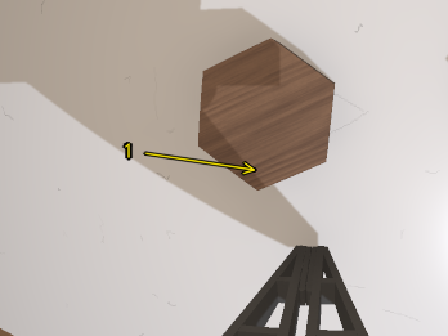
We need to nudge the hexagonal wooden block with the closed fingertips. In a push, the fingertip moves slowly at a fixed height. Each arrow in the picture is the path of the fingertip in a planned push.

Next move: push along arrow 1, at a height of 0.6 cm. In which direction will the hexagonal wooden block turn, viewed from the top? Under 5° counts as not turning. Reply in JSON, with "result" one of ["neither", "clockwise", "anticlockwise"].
{"result": "anticlockwise"}
